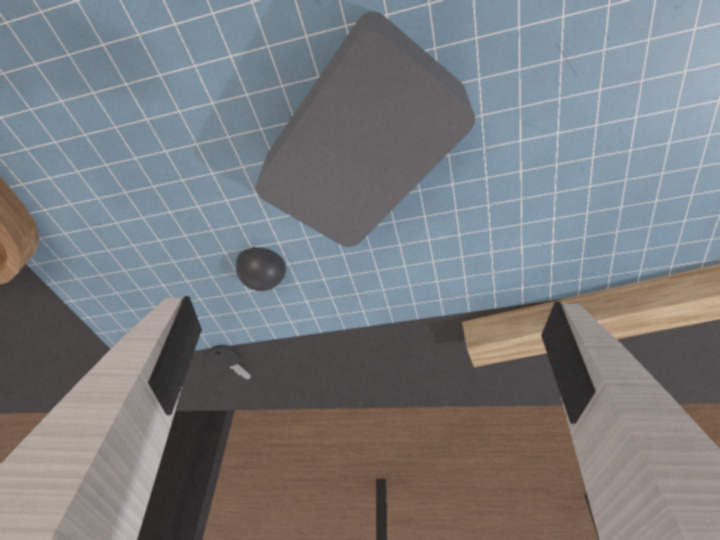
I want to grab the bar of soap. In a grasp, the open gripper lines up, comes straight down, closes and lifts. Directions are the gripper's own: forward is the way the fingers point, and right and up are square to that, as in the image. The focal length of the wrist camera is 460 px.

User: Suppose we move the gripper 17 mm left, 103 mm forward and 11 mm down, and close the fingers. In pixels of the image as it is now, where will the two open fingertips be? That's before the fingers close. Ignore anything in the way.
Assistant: (228, 168) and (448, 169)

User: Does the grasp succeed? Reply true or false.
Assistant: true
